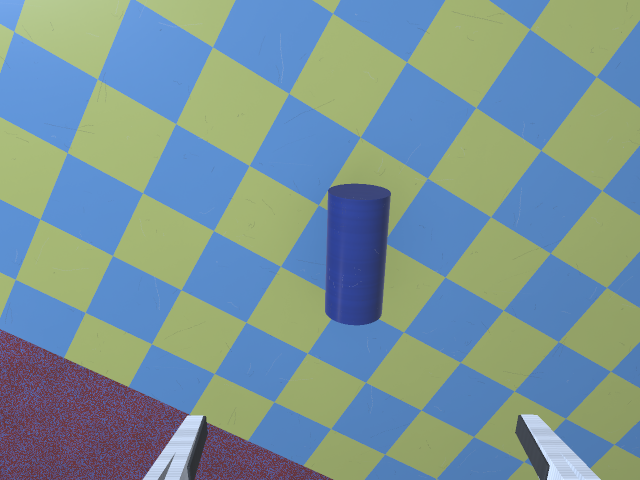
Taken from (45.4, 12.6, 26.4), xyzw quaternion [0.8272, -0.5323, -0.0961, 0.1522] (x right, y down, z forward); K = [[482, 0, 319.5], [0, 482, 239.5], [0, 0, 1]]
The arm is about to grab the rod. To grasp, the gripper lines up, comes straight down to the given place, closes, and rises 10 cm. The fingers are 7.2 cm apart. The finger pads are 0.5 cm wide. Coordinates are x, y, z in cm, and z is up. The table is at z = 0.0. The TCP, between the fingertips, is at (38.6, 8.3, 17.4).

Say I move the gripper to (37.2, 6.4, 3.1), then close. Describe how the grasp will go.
It slips out of the fingers as they lift.

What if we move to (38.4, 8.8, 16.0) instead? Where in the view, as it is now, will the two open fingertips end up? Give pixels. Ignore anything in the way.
(199, 384) and (475, 383)
